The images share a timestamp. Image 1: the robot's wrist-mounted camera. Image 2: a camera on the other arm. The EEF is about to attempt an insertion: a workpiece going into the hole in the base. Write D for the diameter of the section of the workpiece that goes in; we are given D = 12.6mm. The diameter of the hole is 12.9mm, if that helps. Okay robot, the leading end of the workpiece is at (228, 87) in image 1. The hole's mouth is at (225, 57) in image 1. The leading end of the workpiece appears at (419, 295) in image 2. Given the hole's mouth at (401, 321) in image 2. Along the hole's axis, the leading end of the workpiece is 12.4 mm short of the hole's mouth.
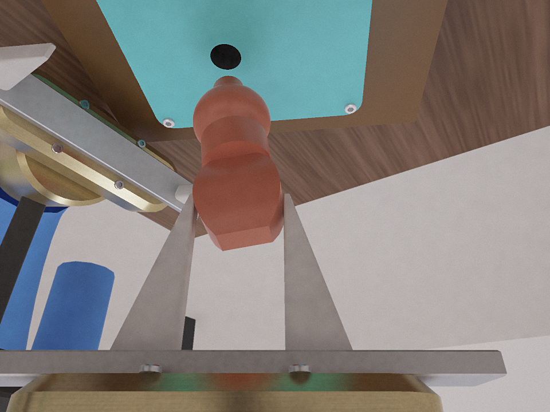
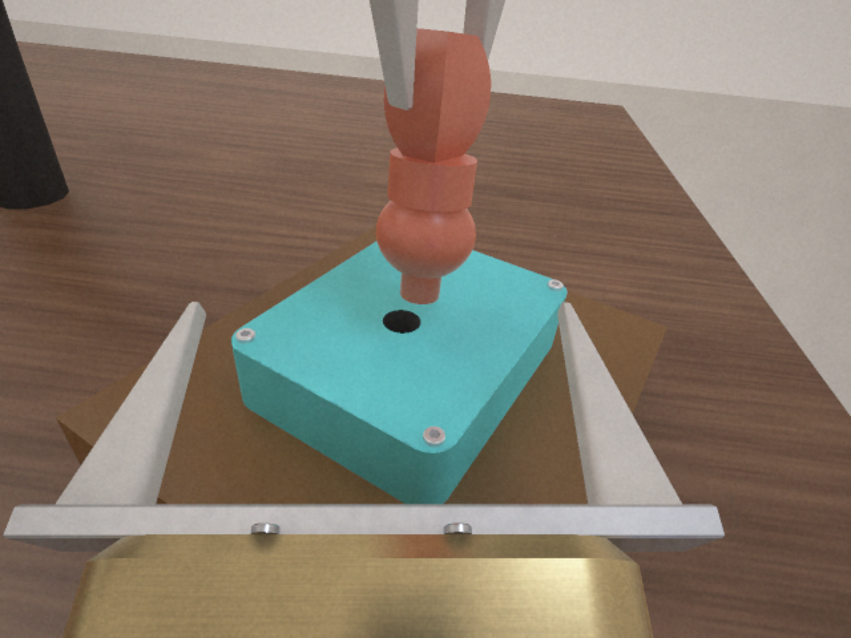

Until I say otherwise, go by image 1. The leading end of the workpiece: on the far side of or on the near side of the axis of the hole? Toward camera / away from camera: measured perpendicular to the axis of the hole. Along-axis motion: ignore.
Far side
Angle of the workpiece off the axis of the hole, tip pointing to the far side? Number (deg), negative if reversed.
5.7
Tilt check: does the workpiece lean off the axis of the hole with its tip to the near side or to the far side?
Far side
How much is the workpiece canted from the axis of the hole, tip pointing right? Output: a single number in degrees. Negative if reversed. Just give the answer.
-7.0
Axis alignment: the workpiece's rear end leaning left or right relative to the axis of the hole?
Right
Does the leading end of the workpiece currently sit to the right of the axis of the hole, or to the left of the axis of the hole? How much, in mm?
Right, 2 mm
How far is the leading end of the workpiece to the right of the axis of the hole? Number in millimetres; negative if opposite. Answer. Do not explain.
2
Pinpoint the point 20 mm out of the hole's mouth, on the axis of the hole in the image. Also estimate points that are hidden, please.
(222, 90)
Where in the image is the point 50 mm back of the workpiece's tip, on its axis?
(238, 180)
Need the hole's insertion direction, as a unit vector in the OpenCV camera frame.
[0.00, -0.85, 0.52]
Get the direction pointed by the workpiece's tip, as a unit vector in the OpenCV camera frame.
[-0.14, -0.80, 0.58]
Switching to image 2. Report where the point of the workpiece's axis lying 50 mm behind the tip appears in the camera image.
(436, 130)
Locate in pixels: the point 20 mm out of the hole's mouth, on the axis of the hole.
(404, 270)
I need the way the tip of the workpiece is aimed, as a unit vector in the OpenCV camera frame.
[-0.10, 0.88, 0.47]
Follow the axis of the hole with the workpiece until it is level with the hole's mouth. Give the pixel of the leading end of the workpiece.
(416, 326)
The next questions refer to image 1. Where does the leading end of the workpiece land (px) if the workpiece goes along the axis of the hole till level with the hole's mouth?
(230, 67)
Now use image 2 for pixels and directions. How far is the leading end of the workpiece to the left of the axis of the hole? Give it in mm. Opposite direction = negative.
-5
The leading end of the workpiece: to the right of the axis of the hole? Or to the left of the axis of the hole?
Right
